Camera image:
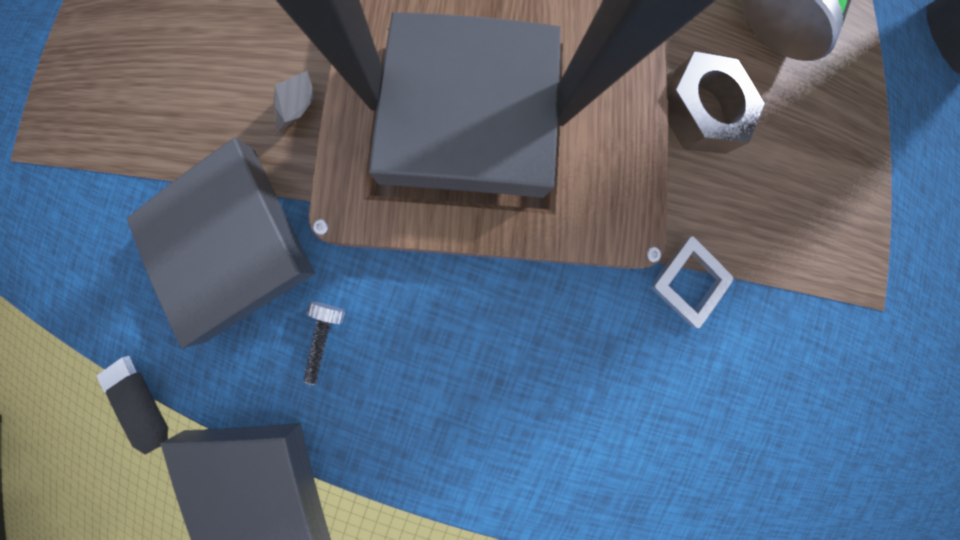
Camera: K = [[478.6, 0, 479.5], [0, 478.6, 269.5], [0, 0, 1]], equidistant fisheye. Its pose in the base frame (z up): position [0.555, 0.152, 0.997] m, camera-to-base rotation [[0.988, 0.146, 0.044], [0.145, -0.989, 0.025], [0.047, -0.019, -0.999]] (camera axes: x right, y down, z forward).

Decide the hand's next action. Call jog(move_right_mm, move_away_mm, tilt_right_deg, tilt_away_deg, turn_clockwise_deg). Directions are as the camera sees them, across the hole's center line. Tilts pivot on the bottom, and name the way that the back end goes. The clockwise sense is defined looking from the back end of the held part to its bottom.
jog(-0.1, 0.1, 0, 0, 0)
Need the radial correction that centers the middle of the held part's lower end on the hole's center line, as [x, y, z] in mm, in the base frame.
[-0.1, 0.1, 0.0]
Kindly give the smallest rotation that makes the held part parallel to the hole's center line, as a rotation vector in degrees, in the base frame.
[0, 0, 0]
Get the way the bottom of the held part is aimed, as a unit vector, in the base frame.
[0.00, 0.00, -1.00]
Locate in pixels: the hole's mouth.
[467, 114]
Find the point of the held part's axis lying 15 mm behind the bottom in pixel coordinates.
[468, 98]
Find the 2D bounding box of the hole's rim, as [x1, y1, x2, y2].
[369, 32, 557, 209]
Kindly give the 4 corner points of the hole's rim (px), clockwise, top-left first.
[390, 32], [557, 46], [550, 209], [369, 194]
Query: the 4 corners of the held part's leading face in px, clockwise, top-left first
[400, 41], [547, 53], [540, 195], [381, 183]
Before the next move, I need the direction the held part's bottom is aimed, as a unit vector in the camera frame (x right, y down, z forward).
[-0.05, 0.02, 1.00]
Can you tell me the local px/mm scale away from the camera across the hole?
2.5
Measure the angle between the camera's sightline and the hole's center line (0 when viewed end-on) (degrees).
20
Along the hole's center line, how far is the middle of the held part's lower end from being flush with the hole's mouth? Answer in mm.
1.4 mm
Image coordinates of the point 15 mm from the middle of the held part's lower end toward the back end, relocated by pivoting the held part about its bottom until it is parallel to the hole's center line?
[468, 98]
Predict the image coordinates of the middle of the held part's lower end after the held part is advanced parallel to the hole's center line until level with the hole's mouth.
[467, 114]
